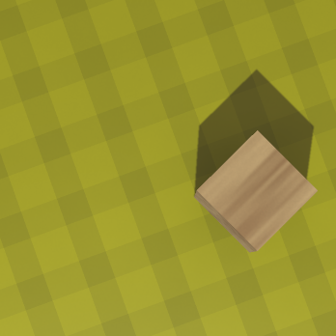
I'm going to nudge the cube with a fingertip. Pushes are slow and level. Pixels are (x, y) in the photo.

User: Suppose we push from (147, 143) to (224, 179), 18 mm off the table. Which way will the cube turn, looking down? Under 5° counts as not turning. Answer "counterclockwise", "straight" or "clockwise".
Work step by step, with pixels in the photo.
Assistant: In the photo, it goes mostly right.
The center of mass is at (253, 194).
The push's line passes through the center of mass.
Pushing right, through the center of mass, slides it with almost no turn.
Answer: straight
